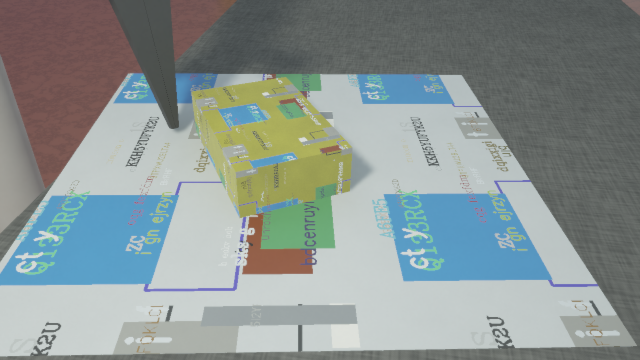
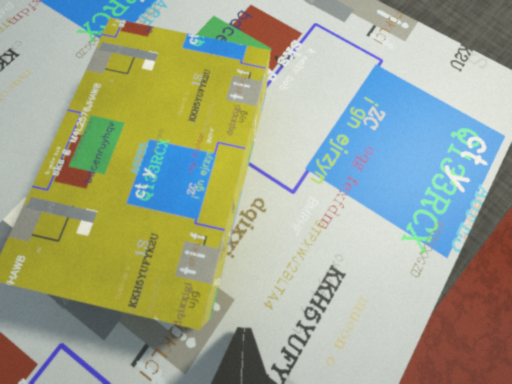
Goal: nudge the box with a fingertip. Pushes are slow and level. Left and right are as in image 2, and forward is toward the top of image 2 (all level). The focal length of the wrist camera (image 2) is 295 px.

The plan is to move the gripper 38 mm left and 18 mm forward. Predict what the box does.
It slides, and turns clockwise by about 15° (seen from above).

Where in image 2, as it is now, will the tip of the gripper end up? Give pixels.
(170, 297)

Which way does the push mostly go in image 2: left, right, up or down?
left

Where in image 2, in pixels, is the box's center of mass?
(159, 165)

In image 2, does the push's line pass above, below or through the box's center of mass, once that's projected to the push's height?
Below it

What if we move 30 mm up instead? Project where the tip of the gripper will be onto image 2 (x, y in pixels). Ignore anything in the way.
(243, 349)

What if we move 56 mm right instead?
(356, 334)

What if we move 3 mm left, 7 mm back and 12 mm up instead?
(236, 357)
